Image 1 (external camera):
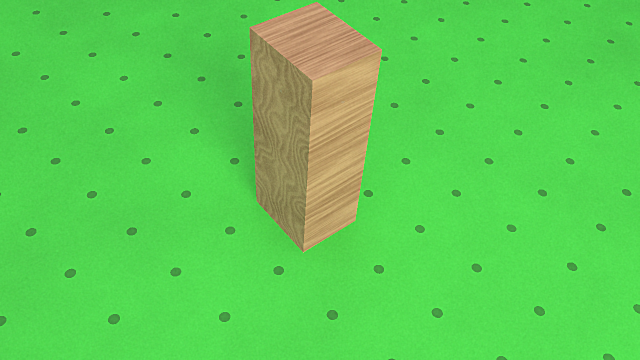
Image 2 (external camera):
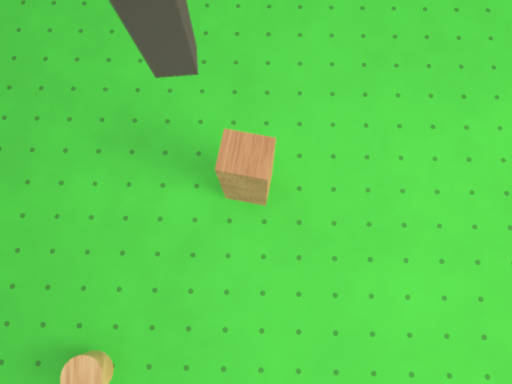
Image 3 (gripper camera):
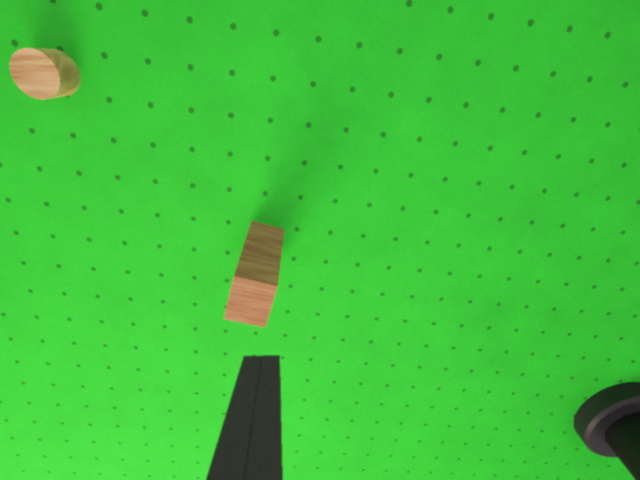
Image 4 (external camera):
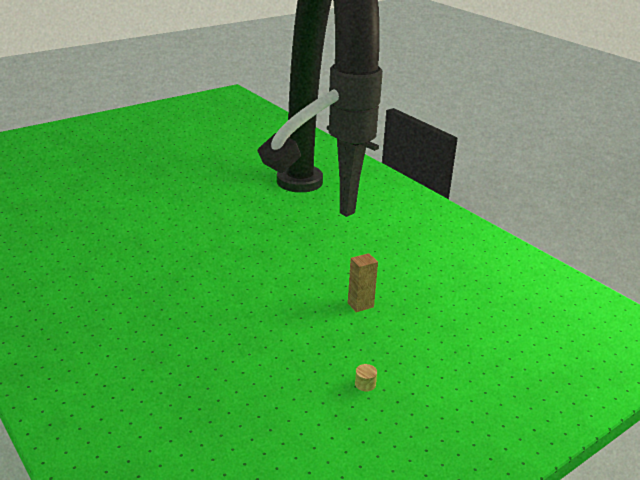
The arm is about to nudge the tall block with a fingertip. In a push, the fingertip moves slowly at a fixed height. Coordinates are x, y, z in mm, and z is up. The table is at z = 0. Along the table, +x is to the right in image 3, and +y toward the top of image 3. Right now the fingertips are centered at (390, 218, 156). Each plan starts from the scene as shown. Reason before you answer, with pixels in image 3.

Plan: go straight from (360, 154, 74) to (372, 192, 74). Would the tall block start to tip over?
Center of mass: (257, 268)
Path: (234, 351) to (248, 300)
The push is 74 mm up, and the edge of the base is 15 mm past the center of mass.
Tipping takes table friction over about 0.2, and most tables have more.
Answer: Yes.

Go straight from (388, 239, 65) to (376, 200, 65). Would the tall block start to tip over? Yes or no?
Center of mass: (257, 268)
Path: (271, 222) to (255, 280)
The push is 65 mm up, and the edge of the base is 15 mm past the center of mass.
Tipping takes table friction over about 0.2, and most tables have more.
Answer: Yes
